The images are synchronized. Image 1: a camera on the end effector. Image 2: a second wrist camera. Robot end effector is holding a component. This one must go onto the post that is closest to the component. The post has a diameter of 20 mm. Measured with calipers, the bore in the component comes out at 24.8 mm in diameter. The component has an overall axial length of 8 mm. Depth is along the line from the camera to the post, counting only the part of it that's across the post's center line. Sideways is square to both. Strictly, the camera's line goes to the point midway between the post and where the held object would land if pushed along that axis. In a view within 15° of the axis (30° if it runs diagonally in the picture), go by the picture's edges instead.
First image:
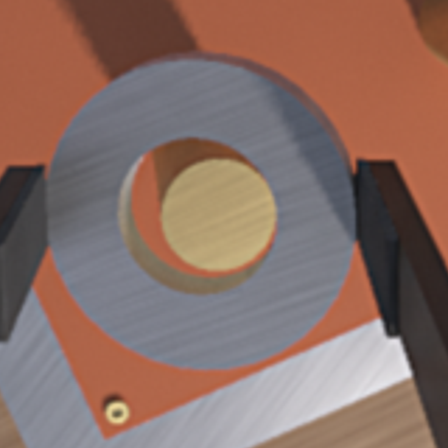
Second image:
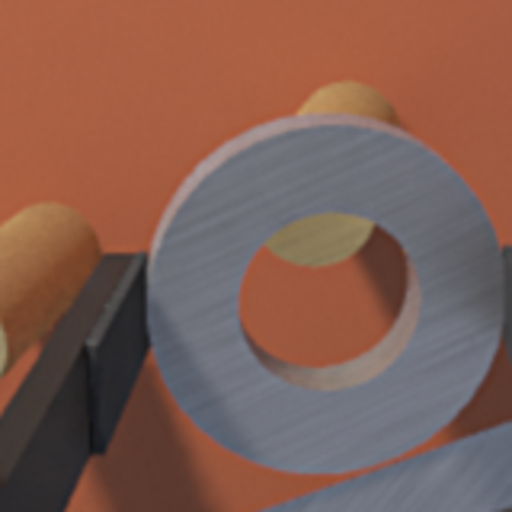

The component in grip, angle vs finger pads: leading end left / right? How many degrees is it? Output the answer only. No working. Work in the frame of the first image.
9° right

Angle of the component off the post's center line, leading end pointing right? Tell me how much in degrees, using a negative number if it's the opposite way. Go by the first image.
14

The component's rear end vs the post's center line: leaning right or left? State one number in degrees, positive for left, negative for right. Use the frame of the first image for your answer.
14

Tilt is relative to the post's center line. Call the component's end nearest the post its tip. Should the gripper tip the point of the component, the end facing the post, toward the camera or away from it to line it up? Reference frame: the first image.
Toward the camera

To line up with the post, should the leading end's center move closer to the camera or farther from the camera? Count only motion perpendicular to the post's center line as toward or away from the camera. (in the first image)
farther
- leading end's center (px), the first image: x=206, y=201
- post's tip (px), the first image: x=218, y=215
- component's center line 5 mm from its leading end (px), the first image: x=200, y=210
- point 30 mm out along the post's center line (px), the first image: x=237, y=278
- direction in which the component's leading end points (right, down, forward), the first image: [0.19, -0.09, 0.98]
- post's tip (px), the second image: x=311, y=202
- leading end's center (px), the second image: x=321, y=283
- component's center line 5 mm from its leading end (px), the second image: x=326, y=294
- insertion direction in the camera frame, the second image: [0.12, -0.12, 0.98]
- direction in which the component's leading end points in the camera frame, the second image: [-0.14, -0.14, 0.98]
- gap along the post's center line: 1.6 cm
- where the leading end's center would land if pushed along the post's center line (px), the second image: x=334, y=251
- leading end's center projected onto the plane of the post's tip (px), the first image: x=198, y=173

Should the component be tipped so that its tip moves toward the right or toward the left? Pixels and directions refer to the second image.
Its tip should move toward the right.
